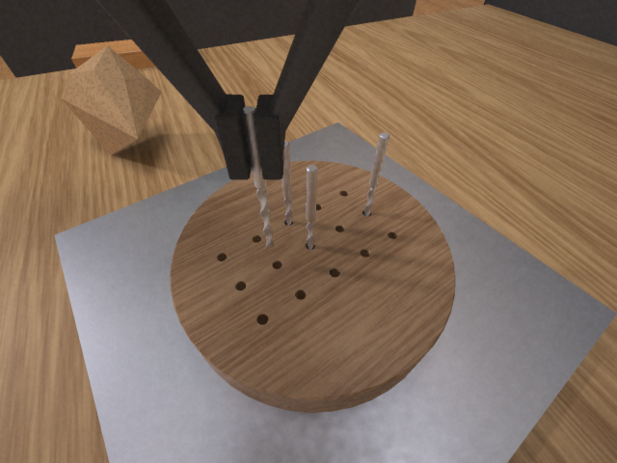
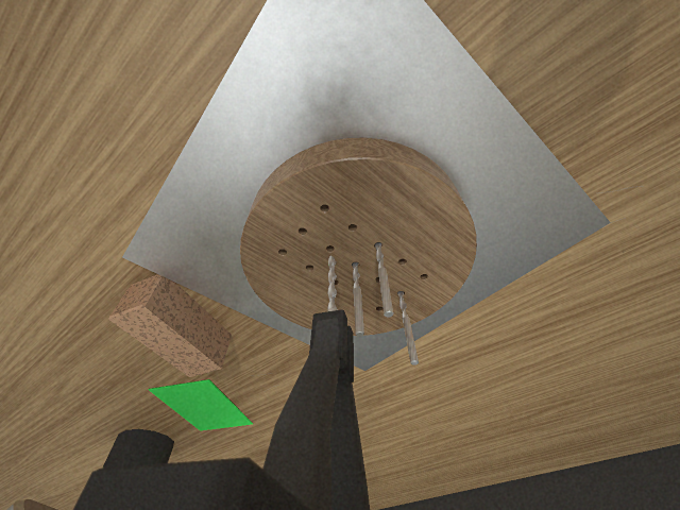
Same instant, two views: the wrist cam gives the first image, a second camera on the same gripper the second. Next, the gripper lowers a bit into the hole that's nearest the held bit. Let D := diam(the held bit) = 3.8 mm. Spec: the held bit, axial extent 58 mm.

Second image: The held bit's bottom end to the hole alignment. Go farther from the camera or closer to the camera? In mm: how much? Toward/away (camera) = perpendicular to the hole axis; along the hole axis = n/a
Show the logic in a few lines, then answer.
The second image: leading end at (332, 258), hole at (330, 249)
The first image: leading end at (269, 246), hole at (277, 264)
Let g be the gap along the axis, d the offset away from the second image's camera, and s the offset to the right in the second image
s ≈ 1.1 mm
In the second image it looks 4.4 mm out along the axis: 0.64 g + 0.77 d = 4.4
In the first image it looks 7.6 mm out along the axis: 0.56 g - 0.35 d + 0.75 s = 7.6
Solving: g = 10.3 mm, d = -2.9 mm
=> 2.9 mm farther
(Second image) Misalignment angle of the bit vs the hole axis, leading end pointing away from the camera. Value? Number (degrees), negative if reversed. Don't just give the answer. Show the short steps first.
If it were straight, the bit would be seen about 42° from end-on
It's seen about 41° from end-on
Its tail end leans 42 - 41 = 1° closer to the camera, so its leading end points farther from the camera
=> 1
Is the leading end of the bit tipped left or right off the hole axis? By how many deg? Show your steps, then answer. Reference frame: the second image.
Leading end at (332, 258)
30 mm back along its center line: (332, 306)
If it were straight, that would be at (331, 307)
The difference has a component of 1.1 px right
At about 2.45 px/mm, that's 1.1 / 2.45 = 0.4 mm
Its tail end leans asin(0.4 / 30) = 1° that way, so its leading end points left
=> 1° left
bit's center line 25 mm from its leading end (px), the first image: (263, 201)
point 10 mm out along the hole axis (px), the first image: (275, 250)
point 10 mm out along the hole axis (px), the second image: (329, 262)
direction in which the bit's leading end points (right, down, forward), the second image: [-0.01, -0.62, 0.79]
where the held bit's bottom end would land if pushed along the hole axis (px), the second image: (332, 244)
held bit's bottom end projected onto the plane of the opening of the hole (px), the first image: (271, 260)
